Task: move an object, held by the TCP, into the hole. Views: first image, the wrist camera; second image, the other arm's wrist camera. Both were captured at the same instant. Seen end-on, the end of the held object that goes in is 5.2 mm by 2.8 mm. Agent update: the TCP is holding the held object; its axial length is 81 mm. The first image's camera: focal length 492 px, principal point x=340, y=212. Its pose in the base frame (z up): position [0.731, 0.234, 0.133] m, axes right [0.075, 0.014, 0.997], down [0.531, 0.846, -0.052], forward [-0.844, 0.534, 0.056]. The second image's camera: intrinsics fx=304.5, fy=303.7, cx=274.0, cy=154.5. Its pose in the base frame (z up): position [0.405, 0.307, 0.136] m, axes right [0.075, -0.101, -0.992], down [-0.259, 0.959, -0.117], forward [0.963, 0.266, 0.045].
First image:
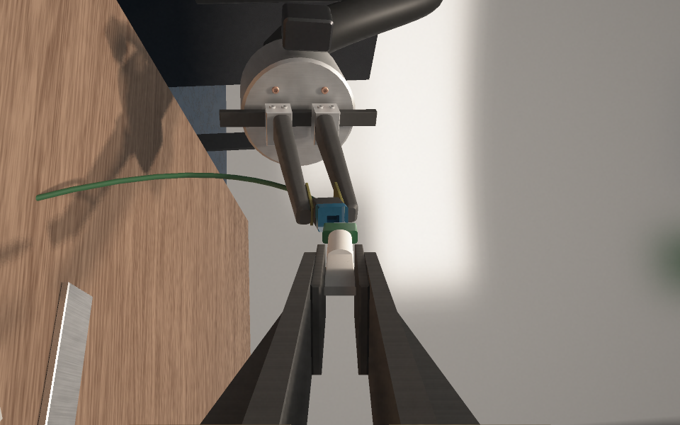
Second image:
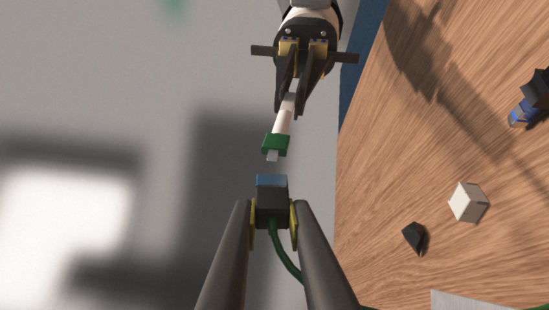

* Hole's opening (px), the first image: x=333, y=219
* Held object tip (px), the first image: x=339, y=225
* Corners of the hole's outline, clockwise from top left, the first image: x=326, y=215, x=339, y=215, x=339, y=222, x=326, y=223
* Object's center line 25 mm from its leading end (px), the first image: x=339, y=239
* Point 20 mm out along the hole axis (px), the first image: x=341, y=230
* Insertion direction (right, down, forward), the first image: [-0.19, -0.22, 0.96]
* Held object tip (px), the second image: x=271, y=159
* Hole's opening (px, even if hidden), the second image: x=271, y=183
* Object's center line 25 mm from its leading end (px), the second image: x=279, y=133
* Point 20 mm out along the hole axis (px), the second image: x=271, y=159
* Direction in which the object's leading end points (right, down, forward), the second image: [-0.17, 0.58, -0.80]
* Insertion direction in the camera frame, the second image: [0.02, 0.56, -0.83]
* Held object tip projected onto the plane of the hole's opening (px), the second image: x=272, y=181
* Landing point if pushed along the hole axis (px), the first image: x=332, y=215
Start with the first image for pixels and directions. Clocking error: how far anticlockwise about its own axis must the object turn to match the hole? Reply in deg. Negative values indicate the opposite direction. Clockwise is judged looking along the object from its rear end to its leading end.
0
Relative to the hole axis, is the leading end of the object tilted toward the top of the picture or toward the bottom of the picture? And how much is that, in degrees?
Down, 2°
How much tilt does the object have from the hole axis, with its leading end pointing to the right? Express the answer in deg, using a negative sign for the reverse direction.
+11
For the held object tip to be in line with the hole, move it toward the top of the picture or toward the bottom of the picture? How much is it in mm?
Down, 1.7 mm
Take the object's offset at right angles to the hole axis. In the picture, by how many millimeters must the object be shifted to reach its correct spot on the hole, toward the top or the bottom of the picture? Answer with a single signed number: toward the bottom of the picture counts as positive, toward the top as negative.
+1.7 mm
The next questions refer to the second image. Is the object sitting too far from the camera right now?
No
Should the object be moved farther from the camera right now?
Yes
